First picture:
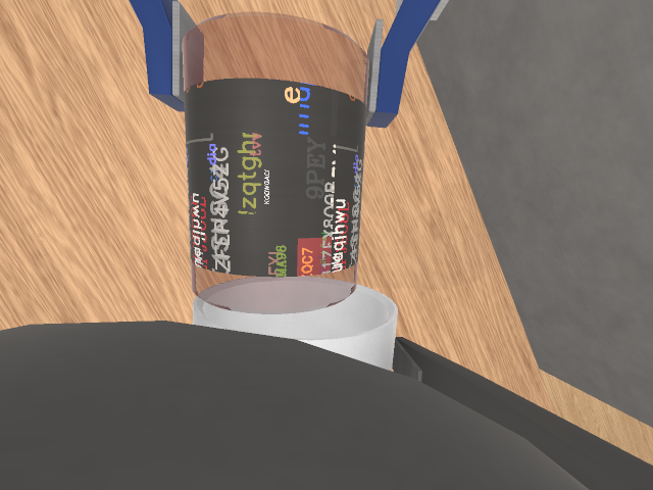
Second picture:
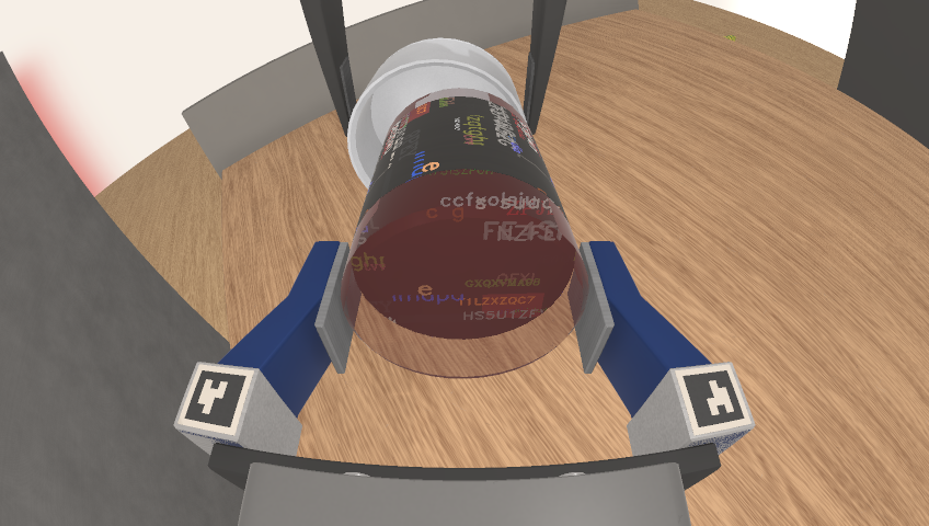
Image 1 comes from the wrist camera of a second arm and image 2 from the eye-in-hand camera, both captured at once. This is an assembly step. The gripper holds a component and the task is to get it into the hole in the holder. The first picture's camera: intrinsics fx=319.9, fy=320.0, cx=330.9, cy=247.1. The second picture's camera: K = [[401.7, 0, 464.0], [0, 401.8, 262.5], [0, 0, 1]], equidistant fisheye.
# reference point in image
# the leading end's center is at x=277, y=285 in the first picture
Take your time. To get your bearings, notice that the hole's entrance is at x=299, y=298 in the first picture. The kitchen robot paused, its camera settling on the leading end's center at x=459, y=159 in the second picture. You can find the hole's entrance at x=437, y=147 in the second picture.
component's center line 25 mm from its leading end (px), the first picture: x=278, y=225
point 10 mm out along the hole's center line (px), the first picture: x=300, y=273
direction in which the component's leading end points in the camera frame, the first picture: [-0.04, 0.98, 0.18]
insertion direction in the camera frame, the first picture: [-0.07, 0.99, 0.14]
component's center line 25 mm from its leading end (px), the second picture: x=460, y=189
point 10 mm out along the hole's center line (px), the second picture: x=435, y=159
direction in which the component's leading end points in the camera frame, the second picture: [-0.03, -0.66, 0.75]
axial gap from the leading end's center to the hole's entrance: 4 mm
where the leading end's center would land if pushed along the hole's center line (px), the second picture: x=459, y=155
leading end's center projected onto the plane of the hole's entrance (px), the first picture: x=277, y=293
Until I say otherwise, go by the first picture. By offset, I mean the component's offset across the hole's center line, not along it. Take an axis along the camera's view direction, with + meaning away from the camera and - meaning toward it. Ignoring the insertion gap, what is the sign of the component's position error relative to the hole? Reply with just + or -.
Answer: +
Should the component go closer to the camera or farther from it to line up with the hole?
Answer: Closer
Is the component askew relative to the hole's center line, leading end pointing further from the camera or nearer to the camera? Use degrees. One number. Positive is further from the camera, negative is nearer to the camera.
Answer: 2.2
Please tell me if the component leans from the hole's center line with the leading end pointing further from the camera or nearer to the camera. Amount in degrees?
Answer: 2.2° further
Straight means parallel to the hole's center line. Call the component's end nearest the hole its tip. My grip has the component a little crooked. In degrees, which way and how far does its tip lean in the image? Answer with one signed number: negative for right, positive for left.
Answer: -1.9°
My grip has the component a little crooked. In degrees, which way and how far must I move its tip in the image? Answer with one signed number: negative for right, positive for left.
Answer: 1.9°
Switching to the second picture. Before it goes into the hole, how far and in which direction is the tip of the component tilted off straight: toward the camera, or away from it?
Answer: 2.5° away from the camera
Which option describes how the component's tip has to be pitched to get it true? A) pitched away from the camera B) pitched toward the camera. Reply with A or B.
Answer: B
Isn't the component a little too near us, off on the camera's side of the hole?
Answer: No
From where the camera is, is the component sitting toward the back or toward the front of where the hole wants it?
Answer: back
